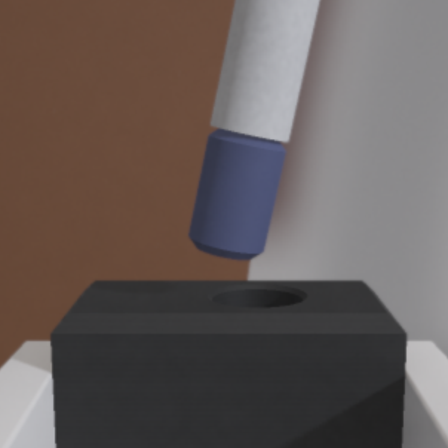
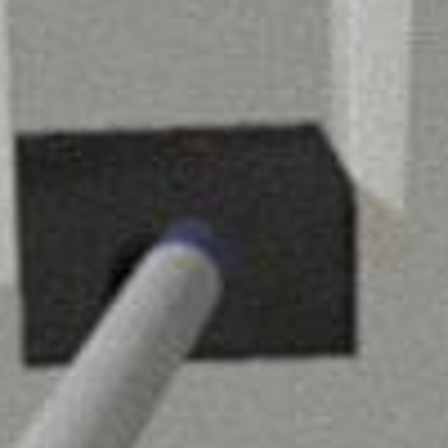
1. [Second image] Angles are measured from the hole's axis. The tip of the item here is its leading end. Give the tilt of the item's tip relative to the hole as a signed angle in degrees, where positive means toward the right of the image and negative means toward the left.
+12°
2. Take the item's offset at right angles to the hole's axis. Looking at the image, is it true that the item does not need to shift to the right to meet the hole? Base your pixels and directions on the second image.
Yes
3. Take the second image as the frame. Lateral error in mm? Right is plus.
3 mm
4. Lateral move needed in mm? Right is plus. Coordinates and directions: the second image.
-3 mm
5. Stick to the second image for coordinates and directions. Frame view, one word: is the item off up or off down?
up
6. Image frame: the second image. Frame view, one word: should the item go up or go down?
down
